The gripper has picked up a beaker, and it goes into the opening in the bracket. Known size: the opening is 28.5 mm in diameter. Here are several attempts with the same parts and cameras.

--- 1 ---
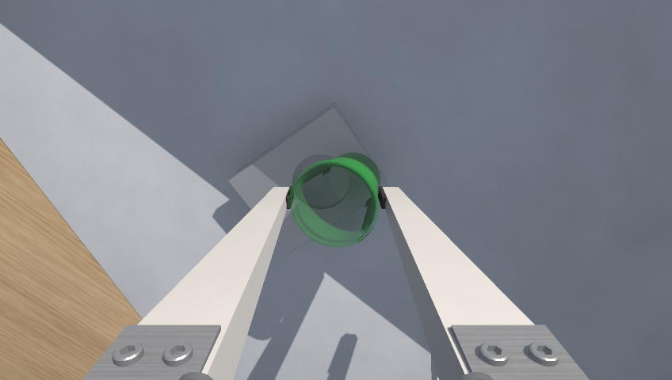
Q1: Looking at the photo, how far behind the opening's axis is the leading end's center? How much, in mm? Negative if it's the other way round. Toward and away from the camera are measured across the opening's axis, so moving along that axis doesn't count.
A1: -2.9
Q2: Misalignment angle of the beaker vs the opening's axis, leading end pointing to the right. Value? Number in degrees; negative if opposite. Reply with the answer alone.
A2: +15
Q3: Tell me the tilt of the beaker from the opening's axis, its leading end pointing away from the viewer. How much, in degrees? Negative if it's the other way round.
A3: 0
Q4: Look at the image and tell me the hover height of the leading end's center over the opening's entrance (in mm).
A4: 4.3 mm

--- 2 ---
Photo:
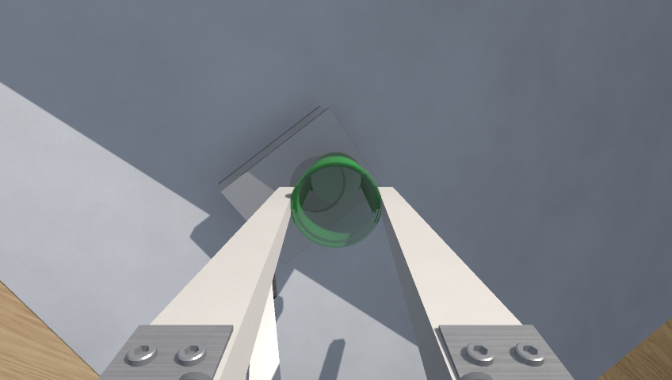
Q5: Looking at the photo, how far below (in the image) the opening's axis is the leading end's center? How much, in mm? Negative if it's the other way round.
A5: -3.5
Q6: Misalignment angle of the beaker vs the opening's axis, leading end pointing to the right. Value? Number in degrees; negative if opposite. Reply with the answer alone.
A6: +19
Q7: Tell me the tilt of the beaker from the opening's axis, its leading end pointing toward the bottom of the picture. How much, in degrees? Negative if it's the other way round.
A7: -3
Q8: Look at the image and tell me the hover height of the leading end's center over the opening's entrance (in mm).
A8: 4.5 mm

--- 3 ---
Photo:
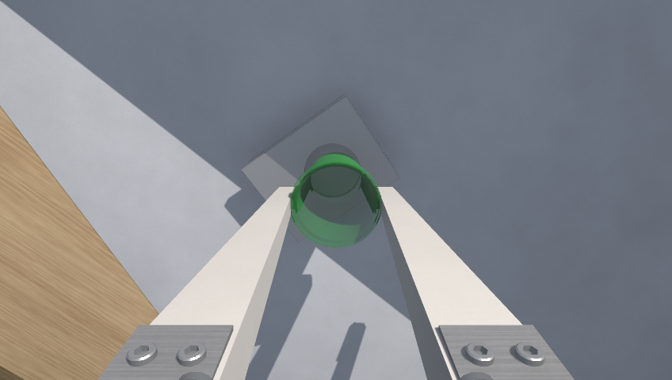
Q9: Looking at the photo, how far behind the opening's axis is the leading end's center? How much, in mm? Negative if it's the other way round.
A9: +1.3
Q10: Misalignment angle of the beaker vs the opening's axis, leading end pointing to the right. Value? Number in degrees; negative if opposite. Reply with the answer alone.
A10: 0
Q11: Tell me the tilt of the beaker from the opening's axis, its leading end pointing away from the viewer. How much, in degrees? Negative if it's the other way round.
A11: 0
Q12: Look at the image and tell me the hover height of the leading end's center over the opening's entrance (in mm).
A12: 9.1 mm
